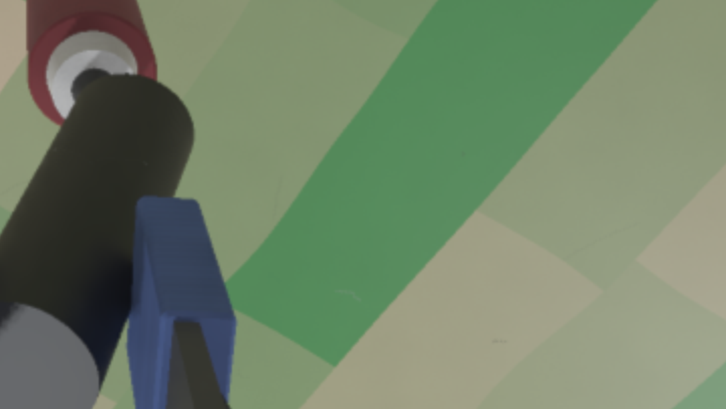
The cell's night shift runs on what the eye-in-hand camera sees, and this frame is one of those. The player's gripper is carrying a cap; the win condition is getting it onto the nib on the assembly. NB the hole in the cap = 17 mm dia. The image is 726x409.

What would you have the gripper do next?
Swing the cap's back end 19 degrees right and 7 degrees towards the camera, pivoting on its leading end. Move the cap 5 mm left and 1 mm towards the camera. Then slide it straight on.
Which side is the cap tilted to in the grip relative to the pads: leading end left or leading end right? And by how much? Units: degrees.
Right, 17 degrees
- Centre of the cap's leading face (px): (132, 127)
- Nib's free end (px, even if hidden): (96, 101)
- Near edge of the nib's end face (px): (93, 87)
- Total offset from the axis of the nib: 5 mm
